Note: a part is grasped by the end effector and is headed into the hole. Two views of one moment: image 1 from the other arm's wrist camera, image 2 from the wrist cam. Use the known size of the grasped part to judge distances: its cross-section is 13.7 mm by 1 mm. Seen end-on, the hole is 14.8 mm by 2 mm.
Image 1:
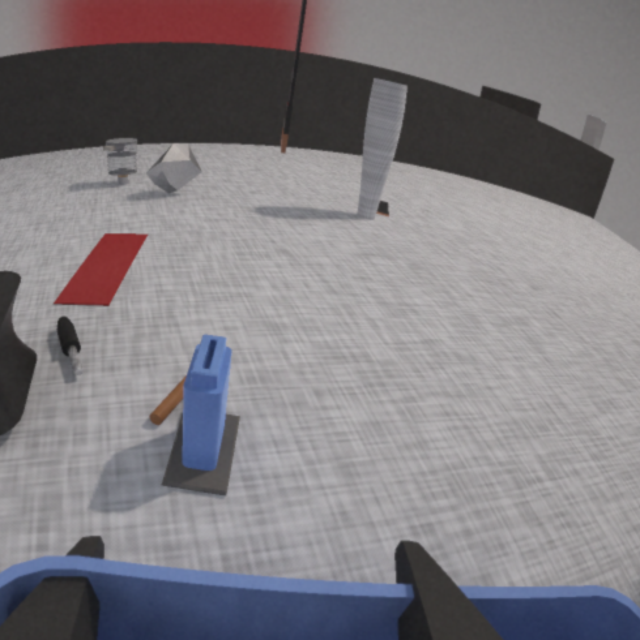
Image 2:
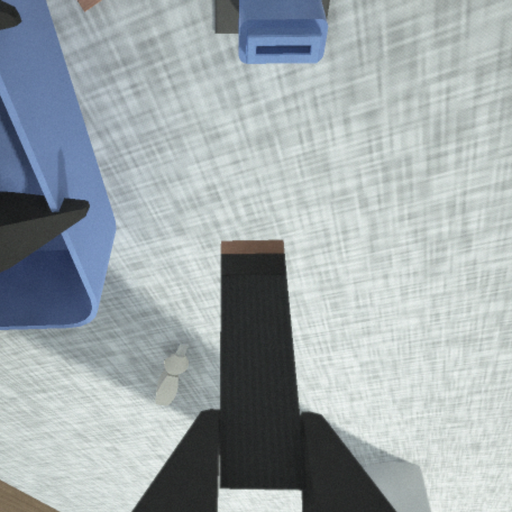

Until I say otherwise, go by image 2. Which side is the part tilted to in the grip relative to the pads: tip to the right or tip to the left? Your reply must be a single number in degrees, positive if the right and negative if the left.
-1

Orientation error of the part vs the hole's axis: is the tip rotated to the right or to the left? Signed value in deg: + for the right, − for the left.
-1

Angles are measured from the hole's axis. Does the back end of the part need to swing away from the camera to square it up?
No

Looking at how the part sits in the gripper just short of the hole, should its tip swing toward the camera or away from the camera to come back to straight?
Its tip should swing 3° away from the camera.

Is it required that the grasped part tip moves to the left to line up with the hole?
no

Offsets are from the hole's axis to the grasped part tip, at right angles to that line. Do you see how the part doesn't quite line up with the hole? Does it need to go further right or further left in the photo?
It needs to go further right.

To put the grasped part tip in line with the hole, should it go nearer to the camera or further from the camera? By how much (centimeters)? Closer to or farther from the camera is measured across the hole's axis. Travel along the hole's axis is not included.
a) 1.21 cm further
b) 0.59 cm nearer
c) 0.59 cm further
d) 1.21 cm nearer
d

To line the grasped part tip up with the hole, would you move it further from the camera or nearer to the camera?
nearer

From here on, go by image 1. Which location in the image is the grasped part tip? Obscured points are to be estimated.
[282, 148]

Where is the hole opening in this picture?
[209, 353]

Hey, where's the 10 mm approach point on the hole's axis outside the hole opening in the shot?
[211, 324]

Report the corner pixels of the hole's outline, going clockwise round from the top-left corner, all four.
[210, 339], [216, 339], [209, 368], [202, 367]

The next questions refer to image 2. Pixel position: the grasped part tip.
[252, 241]

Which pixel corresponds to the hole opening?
[283, 50]

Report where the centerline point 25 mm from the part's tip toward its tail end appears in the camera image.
[256, 335]

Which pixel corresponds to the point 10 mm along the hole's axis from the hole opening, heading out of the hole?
[285, 67]

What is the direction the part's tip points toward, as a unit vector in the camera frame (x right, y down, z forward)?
[0.03, -0.83, 0.56]

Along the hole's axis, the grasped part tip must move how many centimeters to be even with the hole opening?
6.20 cm

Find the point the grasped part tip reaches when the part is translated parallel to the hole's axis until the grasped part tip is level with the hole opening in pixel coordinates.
[248, 99]

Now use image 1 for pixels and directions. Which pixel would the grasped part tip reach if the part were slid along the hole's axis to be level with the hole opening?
[253, 377]

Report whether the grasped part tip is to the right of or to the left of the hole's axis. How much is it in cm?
right, 1.30 cm

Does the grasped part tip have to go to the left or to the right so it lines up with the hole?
left
